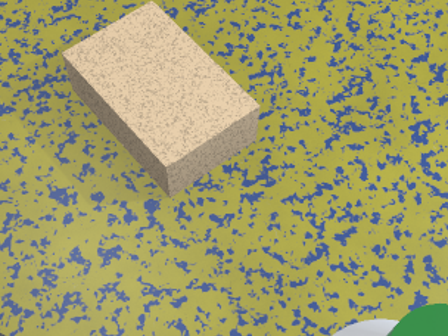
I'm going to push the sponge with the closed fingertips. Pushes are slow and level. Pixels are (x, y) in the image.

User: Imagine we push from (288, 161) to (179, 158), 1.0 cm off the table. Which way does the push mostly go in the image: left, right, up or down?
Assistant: left

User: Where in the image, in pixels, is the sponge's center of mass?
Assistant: (160, 97)

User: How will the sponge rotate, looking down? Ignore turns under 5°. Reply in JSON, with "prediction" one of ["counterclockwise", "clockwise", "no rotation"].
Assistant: {"prediction": "clockwise"}
